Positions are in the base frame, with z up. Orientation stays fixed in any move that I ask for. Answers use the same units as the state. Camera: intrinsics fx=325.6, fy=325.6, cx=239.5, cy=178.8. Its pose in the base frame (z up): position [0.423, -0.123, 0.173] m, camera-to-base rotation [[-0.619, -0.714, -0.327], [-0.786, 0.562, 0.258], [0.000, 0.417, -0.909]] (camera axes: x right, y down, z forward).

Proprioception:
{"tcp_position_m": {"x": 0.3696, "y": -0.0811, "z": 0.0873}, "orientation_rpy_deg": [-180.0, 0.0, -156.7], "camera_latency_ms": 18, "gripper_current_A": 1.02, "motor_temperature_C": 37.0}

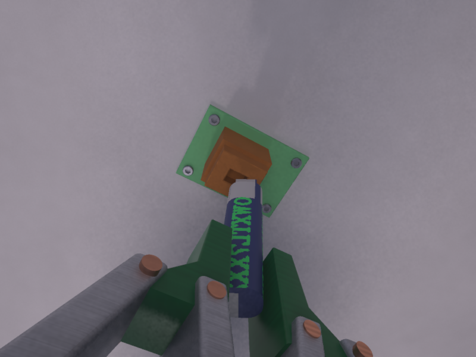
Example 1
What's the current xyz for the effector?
{"x": 0.3696, "y": -0.0811, "z": 0.0873}

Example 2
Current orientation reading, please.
[-180.0, 0.0, -156.7]

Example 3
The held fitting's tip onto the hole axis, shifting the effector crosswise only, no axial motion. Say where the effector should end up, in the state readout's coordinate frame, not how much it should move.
{"x": 0.3718, "y": -0.0767, "z": 0.0873}
